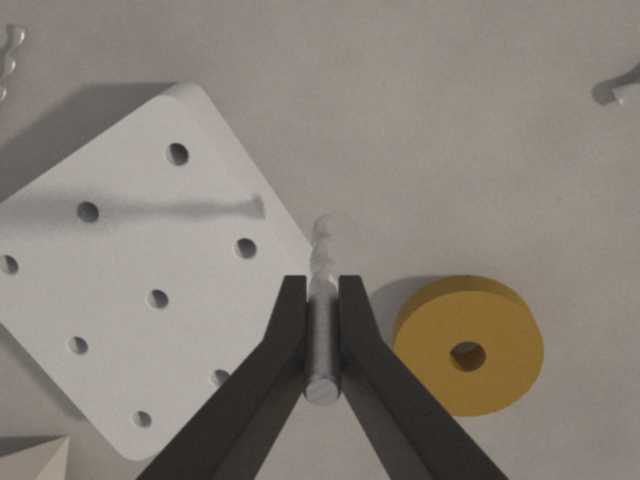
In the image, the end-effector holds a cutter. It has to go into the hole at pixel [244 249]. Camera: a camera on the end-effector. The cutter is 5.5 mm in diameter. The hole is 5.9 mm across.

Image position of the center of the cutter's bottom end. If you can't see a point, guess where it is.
[323, 220]
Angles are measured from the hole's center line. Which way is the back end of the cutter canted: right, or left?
It's canted right.
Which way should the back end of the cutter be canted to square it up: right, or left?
It should be canted left.
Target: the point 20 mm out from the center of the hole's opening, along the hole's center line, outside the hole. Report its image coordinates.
[228, 284]
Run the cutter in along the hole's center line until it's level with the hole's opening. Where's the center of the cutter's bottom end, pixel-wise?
[325, 209]
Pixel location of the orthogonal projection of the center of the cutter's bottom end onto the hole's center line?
[239, 262]
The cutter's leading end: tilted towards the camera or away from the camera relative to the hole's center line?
away
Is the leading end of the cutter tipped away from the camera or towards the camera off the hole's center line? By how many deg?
away, 2°
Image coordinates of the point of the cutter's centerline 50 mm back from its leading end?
[322, 325]
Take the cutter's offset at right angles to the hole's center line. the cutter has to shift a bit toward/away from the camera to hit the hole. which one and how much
away, 17.5 mm
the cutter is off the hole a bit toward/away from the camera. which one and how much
toward, 17.5 mm
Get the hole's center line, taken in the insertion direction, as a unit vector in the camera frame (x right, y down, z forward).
[0.08, -0.38, 0.92]
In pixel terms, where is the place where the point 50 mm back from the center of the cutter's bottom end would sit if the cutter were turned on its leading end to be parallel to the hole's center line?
[302, 330]
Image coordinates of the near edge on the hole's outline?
[247, 239]
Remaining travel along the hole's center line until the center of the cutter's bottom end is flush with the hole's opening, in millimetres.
7.9 mm
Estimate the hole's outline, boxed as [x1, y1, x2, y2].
[233, 238, 256, 259]
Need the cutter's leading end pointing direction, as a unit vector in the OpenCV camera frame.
[0.01, -0.36, 0.93]
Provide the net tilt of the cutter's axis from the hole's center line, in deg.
4°
